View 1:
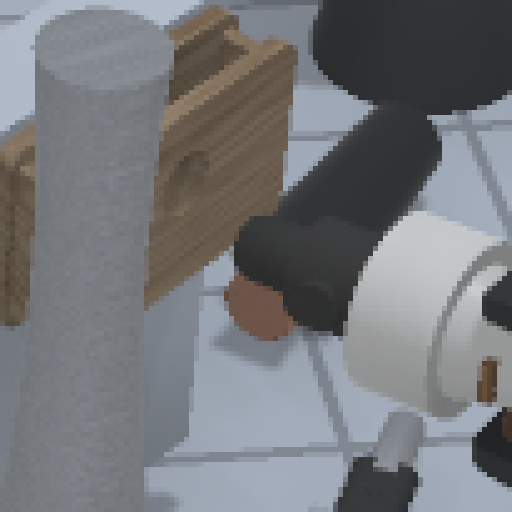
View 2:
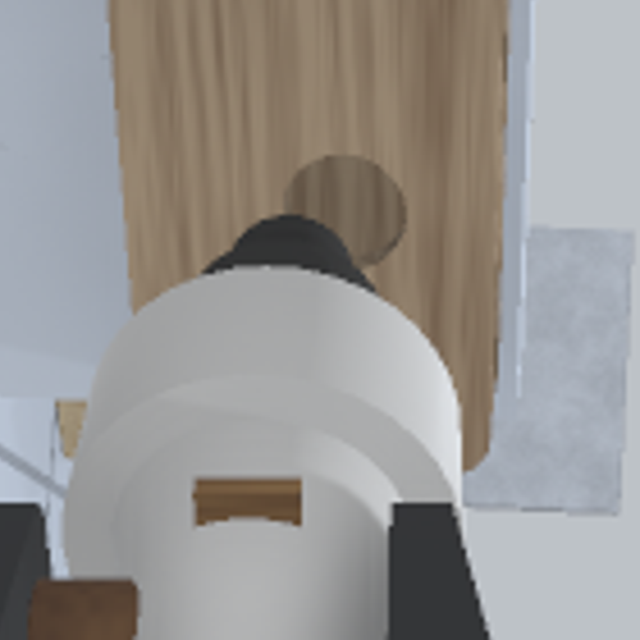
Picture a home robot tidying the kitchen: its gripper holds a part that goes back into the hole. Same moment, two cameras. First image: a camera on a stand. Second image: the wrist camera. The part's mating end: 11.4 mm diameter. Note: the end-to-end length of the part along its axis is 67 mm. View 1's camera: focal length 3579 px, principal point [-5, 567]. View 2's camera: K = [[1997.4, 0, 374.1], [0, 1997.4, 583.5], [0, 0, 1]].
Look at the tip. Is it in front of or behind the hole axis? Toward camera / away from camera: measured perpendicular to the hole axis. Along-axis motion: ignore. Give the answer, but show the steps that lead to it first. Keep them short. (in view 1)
View 1: tip at [247, 242], hole at [185, 183]
View 2: tip at [291, 258], hole at [344, 213]
Let g be the gap along the axis, d the offset away from view 1's camera, and s the offset downward in view 1
s ≈ 3.5 mm
In view 1 it looks 13.7 mm out along the axis: 0.88 g + 0.47 d = 13.7
In view 2 it looks 5.3 mm out along the axis: 0.41 g + 0.82 d - 0.41 s = 5.3
Solving: g = 15.3 mm, d = 0.6 mm
=> Behind

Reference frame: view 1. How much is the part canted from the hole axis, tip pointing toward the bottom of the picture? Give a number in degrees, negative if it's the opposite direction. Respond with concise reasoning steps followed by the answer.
Tip at [247, 242]
50 mm back along its center line: [507, 344]
If it were straight, that would be at [491, 377]
The difference has a component of 37.3 px toward the top of the picture
At about 6.34 px/mm, that's 37.3 / 6.34 = 5.9 mm
Its rear end leans asin(5.9 / 50) = 7° that way, so its tip points toward the bottom of the picture
=> +7

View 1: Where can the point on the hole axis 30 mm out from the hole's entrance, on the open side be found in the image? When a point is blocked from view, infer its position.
[326, 261]

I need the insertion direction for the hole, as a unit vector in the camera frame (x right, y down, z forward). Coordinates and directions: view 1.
[-0.75, -0.47, 0.46]

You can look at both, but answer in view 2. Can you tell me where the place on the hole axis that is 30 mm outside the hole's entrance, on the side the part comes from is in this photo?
[304, 351]

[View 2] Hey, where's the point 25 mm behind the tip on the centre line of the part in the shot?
[276, 407]

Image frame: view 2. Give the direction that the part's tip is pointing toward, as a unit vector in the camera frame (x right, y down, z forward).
[0.02, -0.62, 0.79]

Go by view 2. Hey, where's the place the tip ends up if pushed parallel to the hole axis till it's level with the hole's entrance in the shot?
[312, 195]

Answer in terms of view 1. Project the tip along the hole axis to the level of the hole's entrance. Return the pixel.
[177, 203]
